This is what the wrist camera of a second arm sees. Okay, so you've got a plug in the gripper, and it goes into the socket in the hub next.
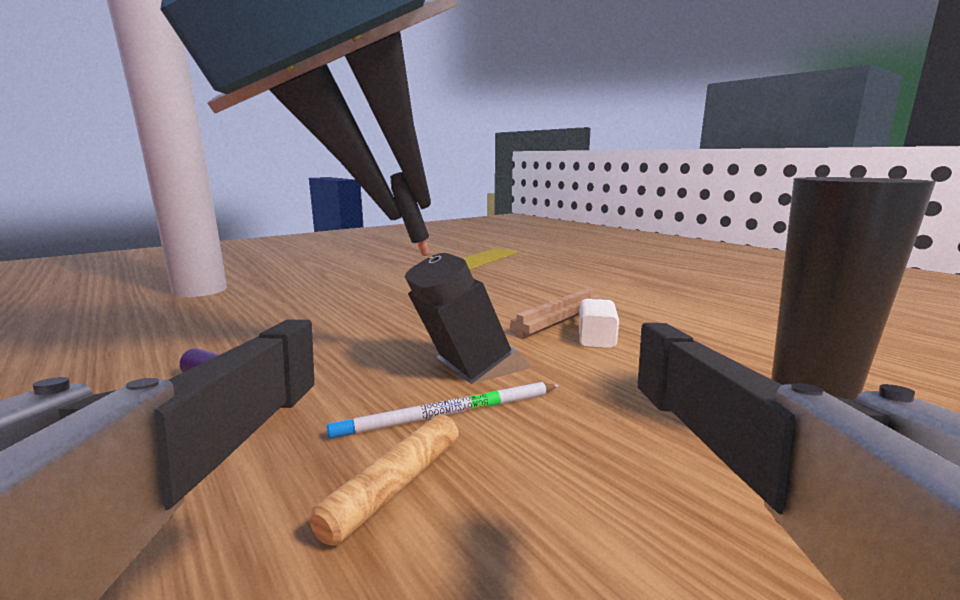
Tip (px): [425, 254]
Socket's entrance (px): [435, 259]
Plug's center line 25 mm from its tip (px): [412, 217]
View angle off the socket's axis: 68.7°
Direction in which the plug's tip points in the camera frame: [0.27, 0.83, 0.50]
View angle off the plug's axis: 67.6°

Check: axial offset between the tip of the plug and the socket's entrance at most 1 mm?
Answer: No
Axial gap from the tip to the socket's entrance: 3.8 mm
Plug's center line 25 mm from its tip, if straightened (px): [408, 218]
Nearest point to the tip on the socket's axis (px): [432, 254]

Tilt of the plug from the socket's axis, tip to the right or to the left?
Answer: Left

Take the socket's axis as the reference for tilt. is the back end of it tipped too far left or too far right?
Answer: right

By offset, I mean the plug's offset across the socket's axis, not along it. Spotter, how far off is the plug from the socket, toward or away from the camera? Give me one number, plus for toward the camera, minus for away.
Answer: -4.4 mm

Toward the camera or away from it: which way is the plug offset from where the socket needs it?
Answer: Away

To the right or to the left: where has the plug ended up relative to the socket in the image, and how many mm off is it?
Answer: To the left, 3.8 mm

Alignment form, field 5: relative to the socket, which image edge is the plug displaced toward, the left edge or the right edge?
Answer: Left edge
